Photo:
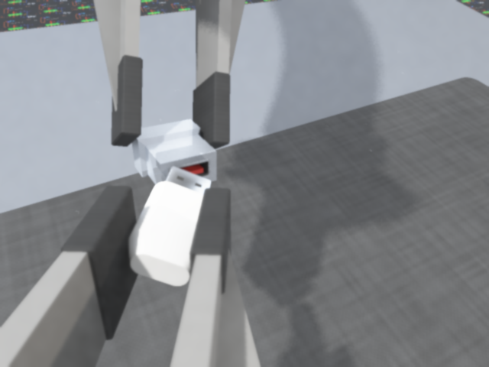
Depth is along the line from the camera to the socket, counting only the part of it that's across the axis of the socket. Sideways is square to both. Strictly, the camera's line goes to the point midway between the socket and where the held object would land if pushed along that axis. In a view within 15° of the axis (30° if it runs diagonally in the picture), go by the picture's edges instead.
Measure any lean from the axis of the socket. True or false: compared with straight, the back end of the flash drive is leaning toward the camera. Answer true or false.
true
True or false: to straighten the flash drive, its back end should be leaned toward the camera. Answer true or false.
false
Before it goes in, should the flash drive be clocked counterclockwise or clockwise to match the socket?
counterclockwise
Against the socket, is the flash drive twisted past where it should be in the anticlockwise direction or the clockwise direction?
clockwise
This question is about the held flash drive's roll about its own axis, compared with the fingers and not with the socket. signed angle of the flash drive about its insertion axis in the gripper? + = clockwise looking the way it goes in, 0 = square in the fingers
+22°
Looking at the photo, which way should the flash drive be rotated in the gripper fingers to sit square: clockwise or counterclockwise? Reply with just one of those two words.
counterclockwise
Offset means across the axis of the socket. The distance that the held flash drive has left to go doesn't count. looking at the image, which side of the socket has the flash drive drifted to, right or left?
left
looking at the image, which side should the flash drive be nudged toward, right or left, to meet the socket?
right
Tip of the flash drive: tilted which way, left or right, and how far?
23° to the right
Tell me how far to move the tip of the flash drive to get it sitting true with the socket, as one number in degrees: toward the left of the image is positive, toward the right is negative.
23°
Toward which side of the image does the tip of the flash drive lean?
Right
